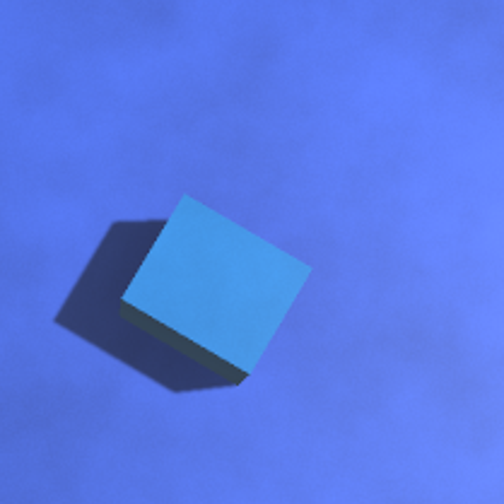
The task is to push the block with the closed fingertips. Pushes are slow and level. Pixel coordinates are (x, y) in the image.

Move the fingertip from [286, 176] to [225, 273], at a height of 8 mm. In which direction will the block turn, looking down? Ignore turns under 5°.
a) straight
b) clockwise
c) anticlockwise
a
